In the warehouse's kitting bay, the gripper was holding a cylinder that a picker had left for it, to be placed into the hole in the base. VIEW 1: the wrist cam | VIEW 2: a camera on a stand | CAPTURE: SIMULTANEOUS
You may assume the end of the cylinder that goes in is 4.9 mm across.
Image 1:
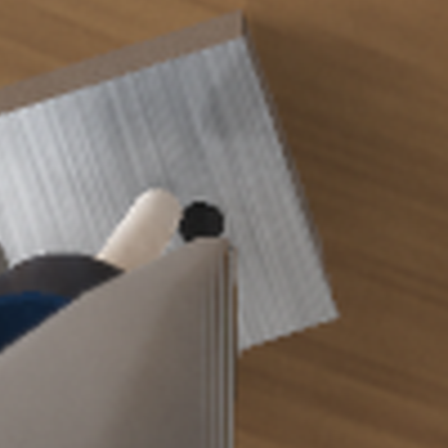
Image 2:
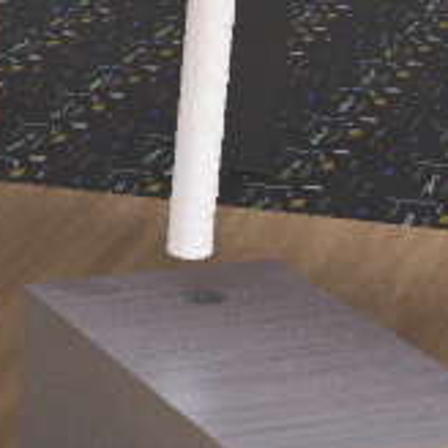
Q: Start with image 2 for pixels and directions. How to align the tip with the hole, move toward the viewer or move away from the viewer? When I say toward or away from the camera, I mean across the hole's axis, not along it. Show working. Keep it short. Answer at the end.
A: Tip at [189, 250], hole at [203, 297]
Gap along the axis ≈ 6.9 mm
Pushed straight in, it lands at [185, 309]
Its miss has a component of 13.0 px toward the viewer
Scale that way ≈ 2.83 px/mm
Offset = 13.0 / 2.83 = 4.6 mm
Final answer: away

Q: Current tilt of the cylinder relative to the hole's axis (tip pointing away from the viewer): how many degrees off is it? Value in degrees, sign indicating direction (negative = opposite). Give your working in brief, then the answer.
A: If it were straight, the cylinder would be seen about 73° from end-on
It's seen about 69° from end-on
Its back end leans 73 - 69 = 4° toward the viewer, so its tip points away from the viewer
Final answer: 4

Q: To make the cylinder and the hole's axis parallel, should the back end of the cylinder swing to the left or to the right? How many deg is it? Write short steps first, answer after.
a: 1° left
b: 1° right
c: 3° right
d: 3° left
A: Tip at [189, 250]
20 mm back along its center line: [204, 73]
If it were straight, that would be at [200, 69]
The difference has a component of 5.0 px to the right
At about 9.41 px/mm, that's 5.0 / 9.41 = 0.5 mm
Its back end leans asin(0.5 / 20) = 1° that way, so its tip points to the left
Final answer: a

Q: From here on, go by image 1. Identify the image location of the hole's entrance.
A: [201, 224]

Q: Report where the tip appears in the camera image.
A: [157, 212]

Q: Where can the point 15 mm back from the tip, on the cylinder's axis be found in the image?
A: [138, 242]

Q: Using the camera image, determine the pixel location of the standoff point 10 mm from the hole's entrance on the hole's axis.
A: [198, 242]

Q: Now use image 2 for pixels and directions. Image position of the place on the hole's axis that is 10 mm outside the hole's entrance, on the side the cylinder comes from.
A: [208, 211]

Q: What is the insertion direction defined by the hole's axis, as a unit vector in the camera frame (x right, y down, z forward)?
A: [-0.01, 0.89, 0.46]

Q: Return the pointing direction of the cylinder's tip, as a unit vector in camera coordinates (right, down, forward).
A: [-0.02, 0.85, 0.52]

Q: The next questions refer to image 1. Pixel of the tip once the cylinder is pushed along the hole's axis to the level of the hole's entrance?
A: [160, 201]

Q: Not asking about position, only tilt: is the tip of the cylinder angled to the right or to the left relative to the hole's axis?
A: right

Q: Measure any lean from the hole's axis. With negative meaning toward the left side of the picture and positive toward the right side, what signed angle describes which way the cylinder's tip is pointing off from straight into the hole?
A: +4°
